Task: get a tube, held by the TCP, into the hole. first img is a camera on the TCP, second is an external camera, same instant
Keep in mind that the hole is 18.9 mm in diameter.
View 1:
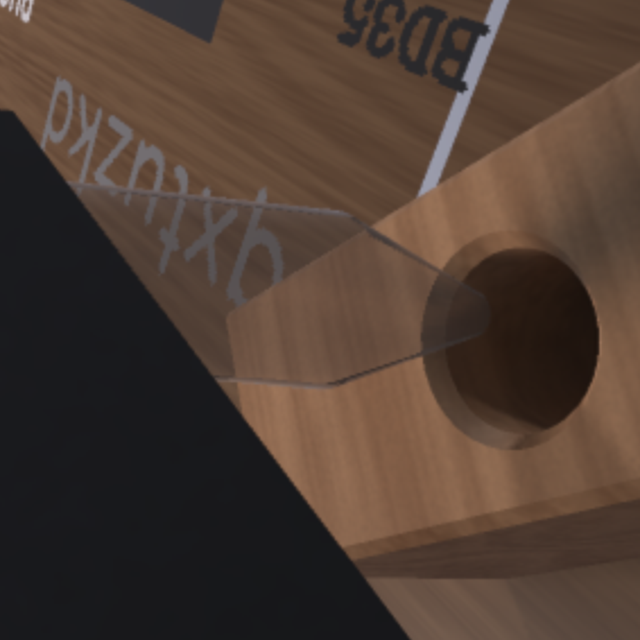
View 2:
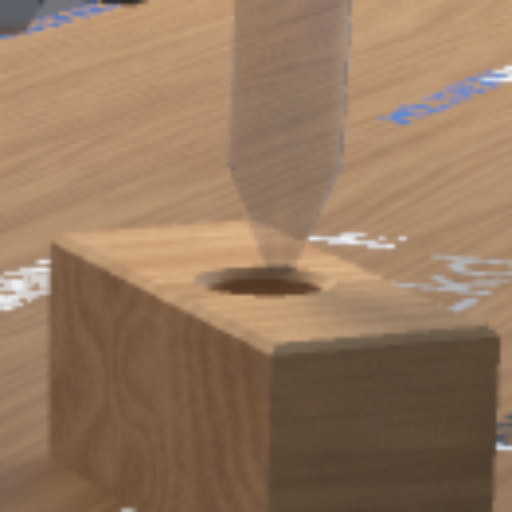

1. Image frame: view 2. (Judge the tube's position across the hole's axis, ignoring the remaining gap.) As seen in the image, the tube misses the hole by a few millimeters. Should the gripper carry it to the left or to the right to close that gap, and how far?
To the left, 2.2 mm

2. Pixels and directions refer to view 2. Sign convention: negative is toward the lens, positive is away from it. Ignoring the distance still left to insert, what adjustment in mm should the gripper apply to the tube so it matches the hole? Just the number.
-1.9

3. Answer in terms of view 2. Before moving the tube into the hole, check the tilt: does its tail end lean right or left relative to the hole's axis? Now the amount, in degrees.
Right, 2°

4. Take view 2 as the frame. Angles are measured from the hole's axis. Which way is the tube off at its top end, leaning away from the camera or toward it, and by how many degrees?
Away from the camera, 5°

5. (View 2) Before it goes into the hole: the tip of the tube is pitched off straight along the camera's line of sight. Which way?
Toward the lens
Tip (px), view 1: [474, 314]
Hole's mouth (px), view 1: [502, 339]
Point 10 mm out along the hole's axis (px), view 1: [417, 334]
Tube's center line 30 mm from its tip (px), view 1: [196, 287]
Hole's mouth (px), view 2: [264, 281]
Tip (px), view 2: [279, 267]
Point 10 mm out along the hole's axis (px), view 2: [266, 217]
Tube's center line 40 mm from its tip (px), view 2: [293, 6]
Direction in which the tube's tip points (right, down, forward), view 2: [-0.04, 0.96, 0.26]
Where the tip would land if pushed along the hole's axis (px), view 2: [279, 278]
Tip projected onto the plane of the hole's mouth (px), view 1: [489, 315]
